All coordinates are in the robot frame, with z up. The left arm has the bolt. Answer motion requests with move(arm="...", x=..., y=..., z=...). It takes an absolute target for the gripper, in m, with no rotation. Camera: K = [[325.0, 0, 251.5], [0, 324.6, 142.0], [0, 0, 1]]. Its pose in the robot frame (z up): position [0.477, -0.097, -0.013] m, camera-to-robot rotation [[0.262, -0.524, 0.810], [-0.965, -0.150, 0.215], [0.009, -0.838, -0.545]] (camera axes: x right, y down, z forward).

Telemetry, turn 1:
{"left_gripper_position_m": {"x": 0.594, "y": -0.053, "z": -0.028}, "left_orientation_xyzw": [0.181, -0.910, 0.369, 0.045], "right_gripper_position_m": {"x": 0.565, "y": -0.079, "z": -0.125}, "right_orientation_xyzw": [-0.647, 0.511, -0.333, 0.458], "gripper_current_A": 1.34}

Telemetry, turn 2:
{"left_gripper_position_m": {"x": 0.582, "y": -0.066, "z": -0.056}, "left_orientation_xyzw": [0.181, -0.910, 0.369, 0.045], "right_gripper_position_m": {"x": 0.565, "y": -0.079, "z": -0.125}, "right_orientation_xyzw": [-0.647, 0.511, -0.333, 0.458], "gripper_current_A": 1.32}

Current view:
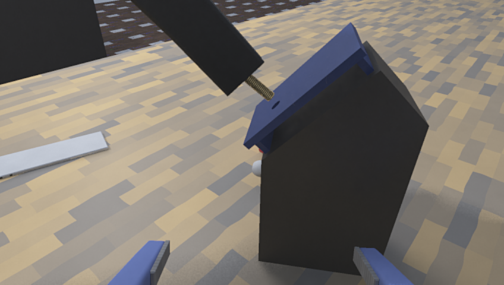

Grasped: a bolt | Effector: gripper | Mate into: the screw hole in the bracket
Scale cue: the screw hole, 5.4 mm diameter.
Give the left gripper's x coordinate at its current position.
0.582 m

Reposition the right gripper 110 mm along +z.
move(arm="right", x=0.565, y=-0.079, z=-0.015)
